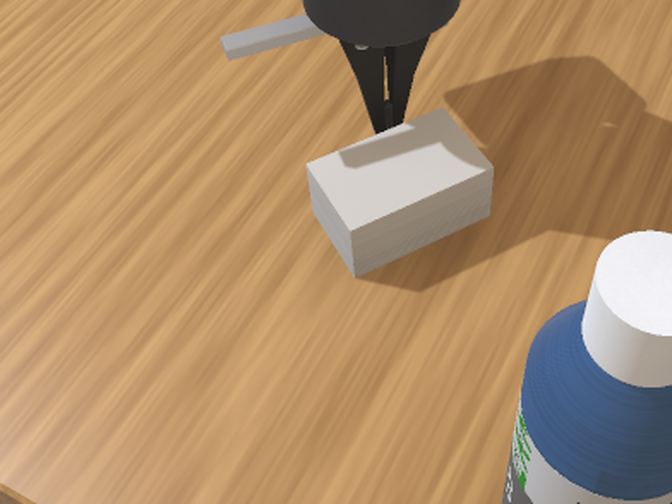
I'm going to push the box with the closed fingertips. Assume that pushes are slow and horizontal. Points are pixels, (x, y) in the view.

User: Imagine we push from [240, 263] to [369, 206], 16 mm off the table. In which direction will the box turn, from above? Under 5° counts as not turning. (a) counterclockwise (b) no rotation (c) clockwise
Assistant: b

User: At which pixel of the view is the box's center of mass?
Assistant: [399, 190]
